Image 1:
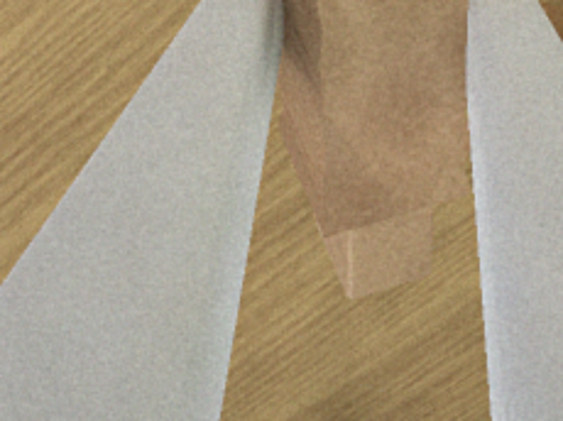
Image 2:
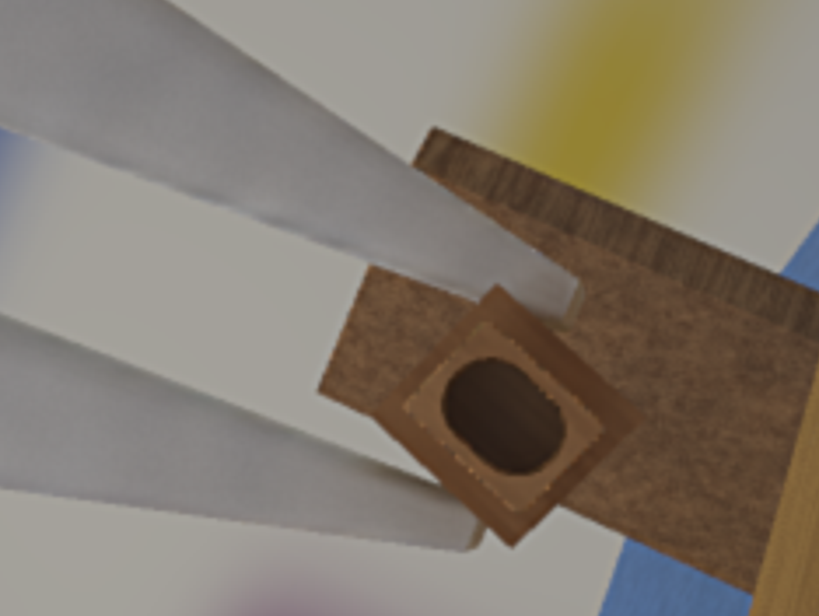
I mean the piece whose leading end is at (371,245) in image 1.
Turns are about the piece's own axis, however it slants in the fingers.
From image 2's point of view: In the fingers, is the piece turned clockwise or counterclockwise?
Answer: Clockwise
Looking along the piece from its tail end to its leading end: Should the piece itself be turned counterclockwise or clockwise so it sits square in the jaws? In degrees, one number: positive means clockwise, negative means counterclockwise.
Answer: 22
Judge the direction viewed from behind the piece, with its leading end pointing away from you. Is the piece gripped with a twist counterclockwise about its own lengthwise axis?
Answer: Yes
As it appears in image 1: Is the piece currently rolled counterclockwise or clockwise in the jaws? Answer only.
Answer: Counterclockwise
